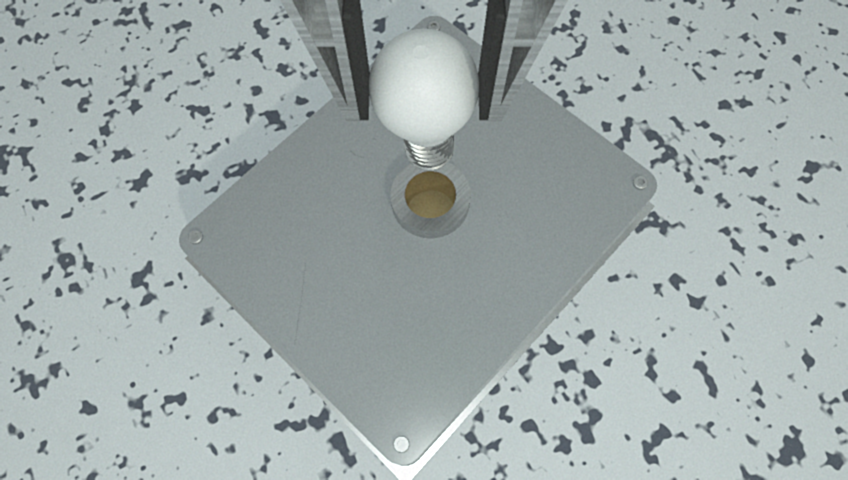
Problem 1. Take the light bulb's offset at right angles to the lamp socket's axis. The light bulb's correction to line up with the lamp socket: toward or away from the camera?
Toward
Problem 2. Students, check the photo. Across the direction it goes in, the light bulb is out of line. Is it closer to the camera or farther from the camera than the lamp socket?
Farther
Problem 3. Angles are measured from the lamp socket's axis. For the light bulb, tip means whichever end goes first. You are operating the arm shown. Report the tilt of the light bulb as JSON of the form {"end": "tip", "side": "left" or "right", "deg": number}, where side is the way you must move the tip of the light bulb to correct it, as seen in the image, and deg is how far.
{"end": "tip", "side": "left", "deg": 2}
